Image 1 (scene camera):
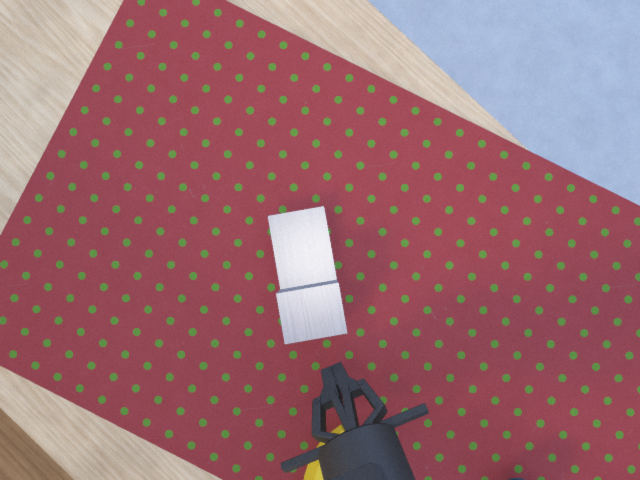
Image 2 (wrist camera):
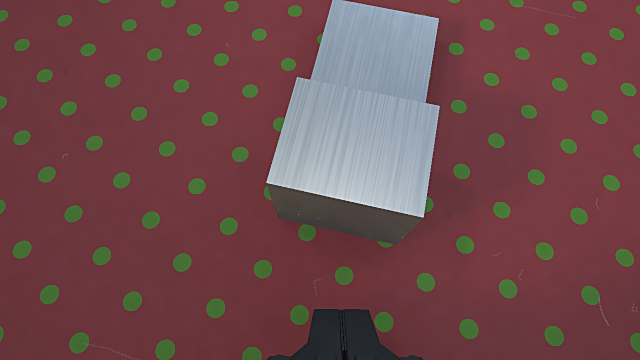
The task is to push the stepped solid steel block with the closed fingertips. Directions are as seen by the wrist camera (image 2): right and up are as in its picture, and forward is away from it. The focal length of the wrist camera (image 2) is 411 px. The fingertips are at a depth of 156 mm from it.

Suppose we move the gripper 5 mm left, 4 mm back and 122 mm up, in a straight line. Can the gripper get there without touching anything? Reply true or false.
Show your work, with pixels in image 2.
Path of the gripper's tip: (340, 325) to (327, 0)
Height above the table: 15 mm to 61 mm
After 36 mm, a finger hits the stepped solid steel block at (364, 214).
Answer: false

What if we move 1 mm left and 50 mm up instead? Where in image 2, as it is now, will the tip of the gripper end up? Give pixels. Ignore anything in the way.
(337, 194)
